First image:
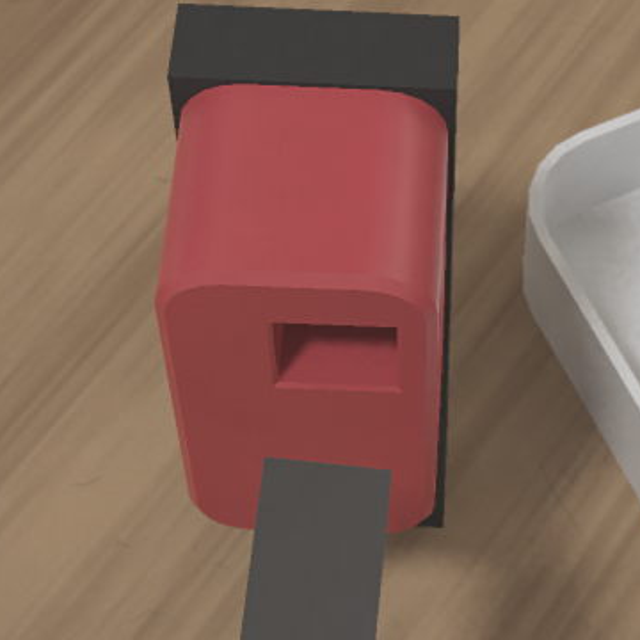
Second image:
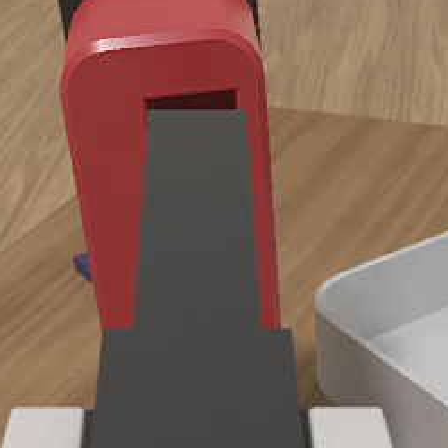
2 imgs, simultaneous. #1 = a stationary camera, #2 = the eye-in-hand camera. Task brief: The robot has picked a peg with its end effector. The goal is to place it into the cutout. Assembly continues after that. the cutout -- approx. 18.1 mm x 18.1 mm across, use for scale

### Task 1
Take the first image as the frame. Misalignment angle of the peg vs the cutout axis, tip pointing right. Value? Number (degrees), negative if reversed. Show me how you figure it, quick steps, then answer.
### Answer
Tip at [324, 488]
20 mm back along its center line: [308, 627]
If it were straight, that would be at [312, 624]
The difference has a component of 4.2 px left
At about 7.53 px/mm, that's 4.2 / 7.53 = 0.6 mm
Its tail end leans asin(0.6 / 20) = 2° that way, so its tip points right
=> 2
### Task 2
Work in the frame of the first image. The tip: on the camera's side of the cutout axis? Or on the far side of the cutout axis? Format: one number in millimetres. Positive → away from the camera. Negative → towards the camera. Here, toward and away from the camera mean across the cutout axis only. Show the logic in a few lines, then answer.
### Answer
The first image: tip at [324, 488], cutout at [335, 358]
The second image: tip at [197, 155], cutout at [195, 139]
Let g be the gap along the axis, d the offset away from the first image's camera, and s the offset to the right in the first image
s ≈ 0.0 mm
In the first image it looks 18.0 mm out along the axis: 0.87 g + 0.49 d = 18.0
In the second image it looks 2.9 mm out along the axis: 0.38 g + 0.92 d + 0.03 s = 2.9
Solving: g = 24.6 mm, d = -7.0 mm
=> -7.0
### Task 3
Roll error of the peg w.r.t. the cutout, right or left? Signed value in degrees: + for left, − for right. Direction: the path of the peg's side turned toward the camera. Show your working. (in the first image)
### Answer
Across its tip, its midline runs from [261, 481] to [386, 495]
Matched to the cutout, that would run from [261, 484] to [386, 492]
So it's rolled about 6° right
=> -6
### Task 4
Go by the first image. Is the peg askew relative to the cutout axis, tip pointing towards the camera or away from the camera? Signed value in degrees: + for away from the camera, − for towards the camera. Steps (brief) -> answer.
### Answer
If it were straight, the peg would be seen about 64° from end-on
It's seen about 67° from end-on
Its tail end leans 67 - 64 = 3° away from the camera, so its tip points towards the camera
=> -3
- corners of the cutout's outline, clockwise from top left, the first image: [271, 324], [396, 329], [397, 390], [277, 385]
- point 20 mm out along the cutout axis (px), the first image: [325, 481]
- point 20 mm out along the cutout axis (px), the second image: [197, 181]
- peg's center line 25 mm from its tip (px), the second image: [197, 225]
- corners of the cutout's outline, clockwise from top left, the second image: [145, 100], [236, 90], [243, 176], [156, 185]
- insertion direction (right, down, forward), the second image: [-0.03, -0.62, 0.79]
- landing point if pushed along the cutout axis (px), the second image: [193, 104]
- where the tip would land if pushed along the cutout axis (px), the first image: [337, 334]
